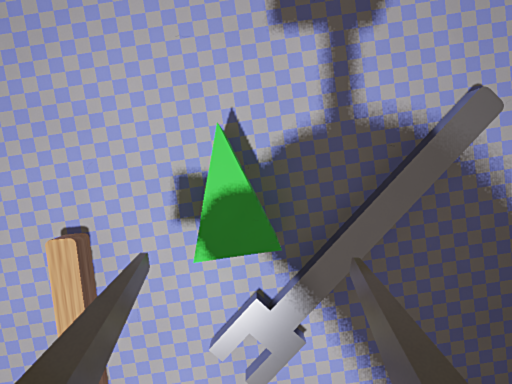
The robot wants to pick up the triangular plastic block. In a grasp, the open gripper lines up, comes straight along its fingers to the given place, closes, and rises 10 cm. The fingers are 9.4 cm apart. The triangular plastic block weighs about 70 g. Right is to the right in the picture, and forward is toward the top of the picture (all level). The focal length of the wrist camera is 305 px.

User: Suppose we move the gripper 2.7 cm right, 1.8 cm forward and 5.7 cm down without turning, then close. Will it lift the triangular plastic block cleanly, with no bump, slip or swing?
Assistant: No.

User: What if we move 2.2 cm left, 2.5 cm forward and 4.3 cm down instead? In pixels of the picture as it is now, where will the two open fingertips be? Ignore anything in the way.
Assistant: (136, 197) and (293, 201)
